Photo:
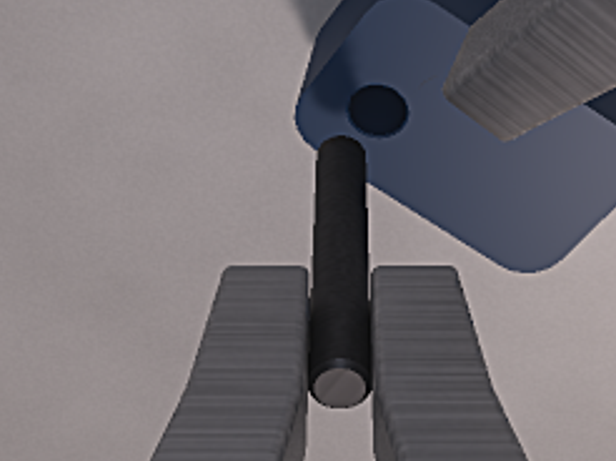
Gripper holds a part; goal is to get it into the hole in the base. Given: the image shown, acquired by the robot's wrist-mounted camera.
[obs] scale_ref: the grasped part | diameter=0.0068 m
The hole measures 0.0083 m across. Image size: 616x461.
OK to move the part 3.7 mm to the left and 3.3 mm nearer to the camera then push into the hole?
No. That move goes the wrong way. Tilt the part's rear end 6 deg to the left and 4 deg further from the camera, pivoting on its tip. Shift the part 3.7 mm to the right and 3.3 mm nearer to the camera. Then push it straight in.
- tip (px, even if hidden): [341, 154]
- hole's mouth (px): [377, 111]
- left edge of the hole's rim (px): [348, 105]
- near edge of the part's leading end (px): [344, 137]
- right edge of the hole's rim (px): [406, 117]
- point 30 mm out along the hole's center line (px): [353, 237]
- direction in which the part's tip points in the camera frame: [0.00, -0.50, 0.87]
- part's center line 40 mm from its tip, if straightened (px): [297, 347]
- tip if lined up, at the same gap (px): [371, 140]
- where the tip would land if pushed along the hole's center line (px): [347, 125]
